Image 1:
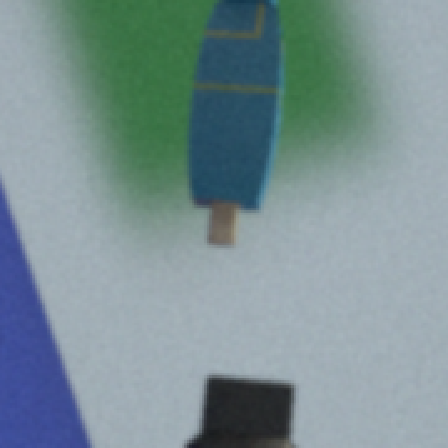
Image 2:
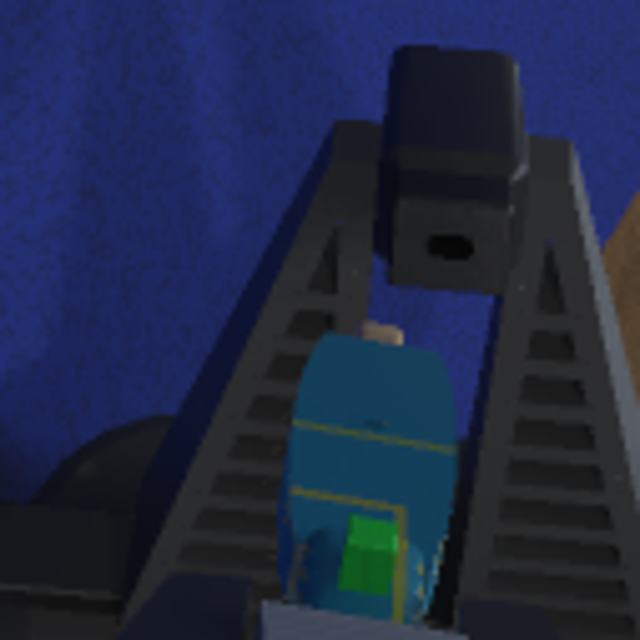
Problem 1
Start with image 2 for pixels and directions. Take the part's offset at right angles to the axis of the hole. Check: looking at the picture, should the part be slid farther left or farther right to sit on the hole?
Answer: Farther right
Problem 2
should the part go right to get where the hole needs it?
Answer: yes
